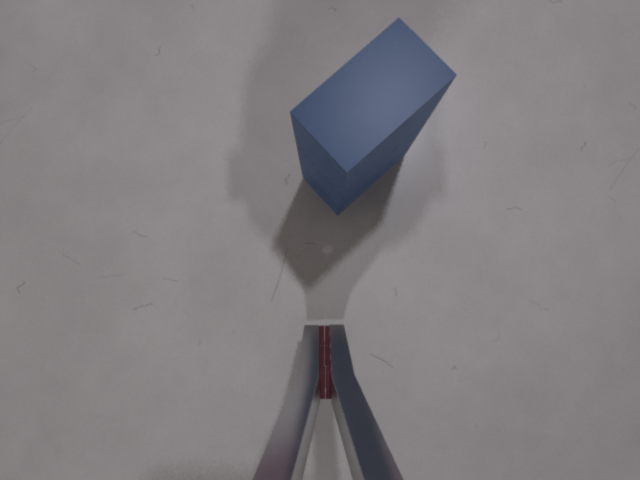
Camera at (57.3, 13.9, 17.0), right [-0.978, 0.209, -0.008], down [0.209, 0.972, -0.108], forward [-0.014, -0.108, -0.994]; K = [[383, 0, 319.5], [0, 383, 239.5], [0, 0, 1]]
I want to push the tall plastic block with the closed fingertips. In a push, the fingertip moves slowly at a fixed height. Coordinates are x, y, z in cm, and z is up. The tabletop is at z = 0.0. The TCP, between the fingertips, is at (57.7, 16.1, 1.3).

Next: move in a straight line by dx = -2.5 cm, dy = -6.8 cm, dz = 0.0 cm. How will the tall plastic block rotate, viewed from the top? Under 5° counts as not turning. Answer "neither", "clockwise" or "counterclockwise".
clockwise

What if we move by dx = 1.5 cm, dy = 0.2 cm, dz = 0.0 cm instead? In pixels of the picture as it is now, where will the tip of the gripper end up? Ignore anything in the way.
(288, 350)
